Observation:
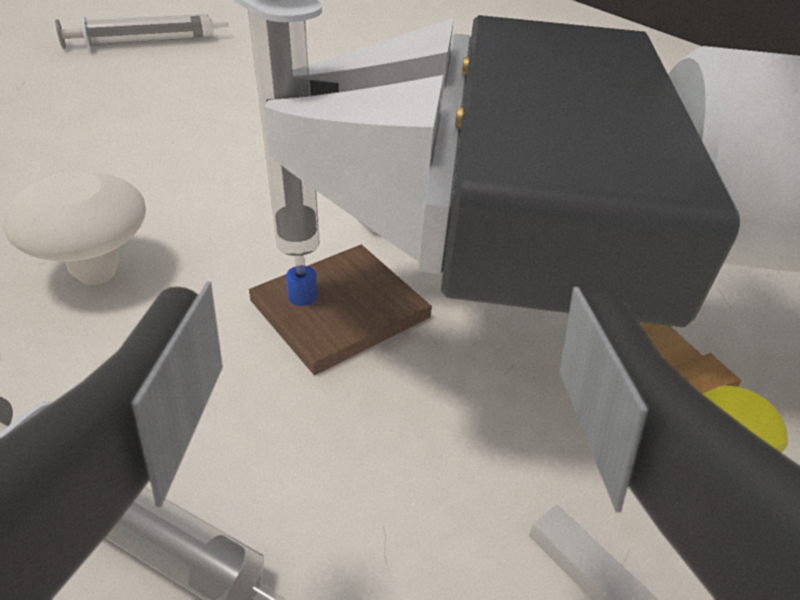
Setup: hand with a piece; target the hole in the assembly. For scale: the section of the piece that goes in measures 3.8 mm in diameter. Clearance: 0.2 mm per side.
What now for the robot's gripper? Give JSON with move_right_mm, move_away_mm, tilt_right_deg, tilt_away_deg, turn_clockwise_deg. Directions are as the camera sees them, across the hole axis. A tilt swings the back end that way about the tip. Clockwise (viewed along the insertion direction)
{"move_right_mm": 0.1, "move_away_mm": 0.0, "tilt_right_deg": 1, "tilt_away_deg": 0, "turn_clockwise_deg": 0}
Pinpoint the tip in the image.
[300, 271]
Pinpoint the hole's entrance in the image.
[301, 274]
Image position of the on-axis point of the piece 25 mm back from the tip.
[295, 210]
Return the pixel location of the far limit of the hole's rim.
[300, 270]
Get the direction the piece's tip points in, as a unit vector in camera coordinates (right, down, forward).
[-0.03, 0.75, 0.66]
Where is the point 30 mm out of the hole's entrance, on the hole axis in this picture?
[296, 201]
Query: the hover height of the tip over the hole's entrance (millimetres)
1.4
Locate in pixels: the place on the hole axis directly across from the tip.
[300, 271]
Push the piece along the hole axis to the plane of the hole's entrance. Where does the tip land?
[300, 274]
